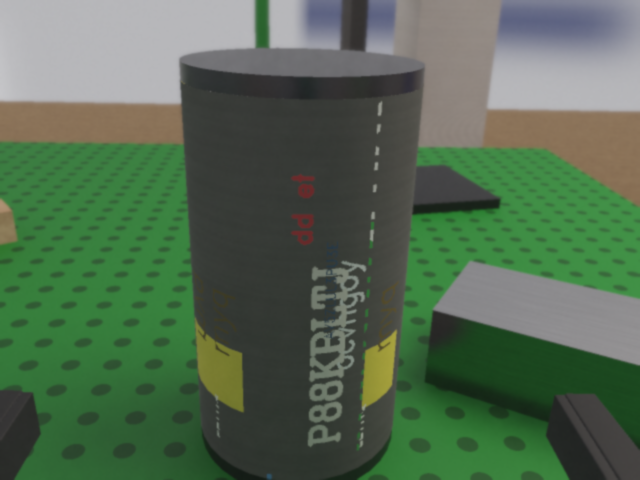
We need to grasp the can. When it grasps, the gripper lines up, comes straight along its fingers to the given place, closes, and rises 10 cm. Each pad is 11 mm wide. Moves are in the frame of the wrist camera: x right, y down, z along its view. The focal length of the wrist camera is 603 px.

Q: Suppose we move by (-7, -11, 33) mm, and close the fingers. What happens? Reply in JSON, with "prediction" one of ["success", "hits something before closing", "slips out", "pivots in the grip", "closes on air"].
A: {"prediction": "closes on air"}

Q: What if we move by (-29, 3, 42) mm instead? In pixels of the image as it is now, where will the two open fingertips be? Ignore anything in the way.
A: (5, 378) and (386, 380)
